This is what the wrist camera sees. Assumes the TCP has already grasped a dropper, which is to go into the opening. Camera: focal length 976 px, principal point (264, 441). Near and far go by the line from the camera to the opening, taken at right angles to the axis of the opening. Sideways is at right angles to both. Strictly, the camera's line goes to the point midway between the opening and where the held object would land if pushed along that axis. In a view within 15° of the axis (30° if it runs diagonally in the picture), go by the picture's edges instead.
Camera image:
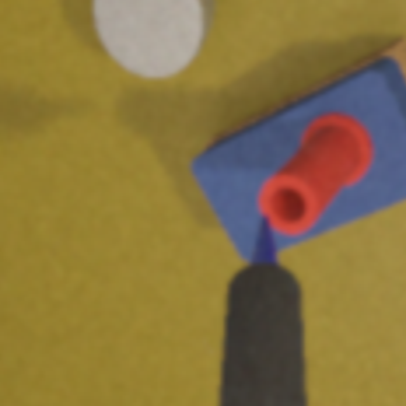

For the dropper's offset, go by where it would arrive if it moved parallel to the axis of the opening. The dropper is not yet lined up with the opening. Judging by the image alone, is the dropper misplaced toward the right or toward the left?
Toward the left

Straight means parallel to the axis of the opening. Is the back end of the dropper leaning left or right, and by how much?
Right, 17°
